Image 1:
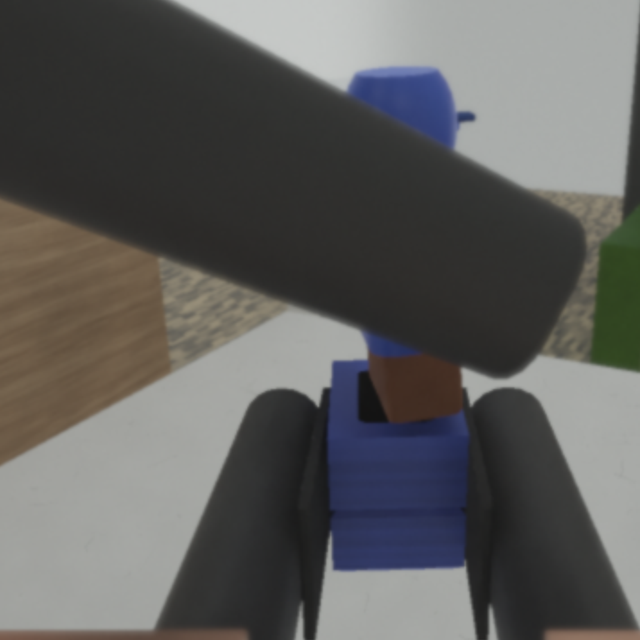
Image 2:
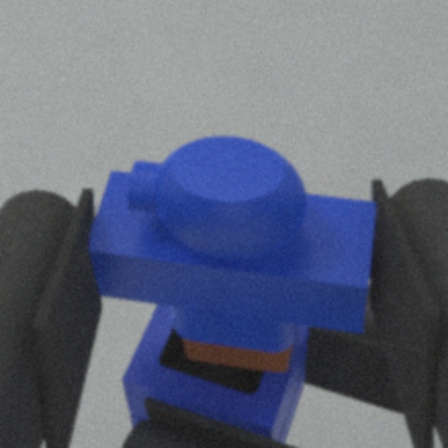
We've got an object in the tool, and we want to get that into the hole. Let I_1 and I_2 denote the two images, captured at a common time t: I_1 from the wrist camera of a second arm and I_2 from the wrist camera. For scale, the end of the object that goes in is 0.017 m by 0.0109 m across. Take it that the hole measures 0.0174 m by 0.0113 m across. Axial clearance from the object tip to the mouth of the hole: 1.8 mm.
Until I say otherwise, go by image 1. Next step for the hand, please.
Swing the object's tail end 3° right, pivoting on its leading end. Twist it 9° clockwise, as seen from its tail end. Shift the object 3 mm left and 3 mm to the far side. Then slide it straight in.
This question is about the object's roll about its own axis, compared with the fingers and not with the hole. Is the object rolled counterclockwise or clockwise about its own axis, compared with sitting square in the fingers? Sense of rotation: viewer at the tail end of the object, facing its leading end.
clockwise
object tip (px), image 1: (413, 394)
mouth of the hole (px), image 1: (394, 394)
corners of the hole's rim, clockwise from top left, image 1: (357, 370), (426, 369), (436, 421), (357, 423)
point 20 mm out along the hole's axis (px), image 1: (394, 270)
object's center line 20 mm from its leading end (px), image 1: (406, 266)
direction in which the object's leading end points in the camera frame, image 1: [0.06, 0.93, 0.37]
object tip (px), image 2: (241, 337)
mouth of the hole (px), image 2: (216, 351)
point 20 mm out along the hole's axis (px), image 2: (212, 283)
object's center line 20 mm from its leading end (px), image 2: (236, 274)
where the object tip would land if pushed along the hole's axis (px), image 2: (241, 343)
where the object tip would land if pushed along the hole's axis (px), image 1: (413, 404)
